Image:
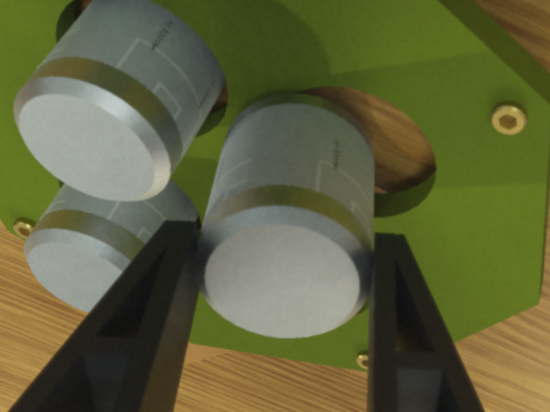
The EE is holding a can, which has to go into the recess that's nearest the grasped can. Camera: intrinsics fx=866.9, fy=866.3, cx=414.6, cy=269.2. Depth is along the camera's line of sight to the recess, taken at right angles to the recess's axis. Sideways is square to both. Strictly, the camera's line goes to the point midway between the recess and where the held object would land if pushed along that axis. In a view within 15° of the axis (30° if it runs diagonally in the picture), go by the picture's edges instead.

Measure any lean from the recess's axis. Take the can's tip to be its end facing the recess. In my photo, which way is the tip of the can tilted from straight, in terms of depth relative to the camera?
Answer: Away from the camera
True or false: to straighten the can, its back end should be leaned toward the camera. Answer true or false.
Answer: false
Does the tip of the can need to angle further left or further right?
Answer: Further right
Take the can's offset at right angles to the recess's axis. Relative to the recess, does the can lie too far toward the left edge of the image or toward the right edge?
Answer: It lies too far toward the left edge.
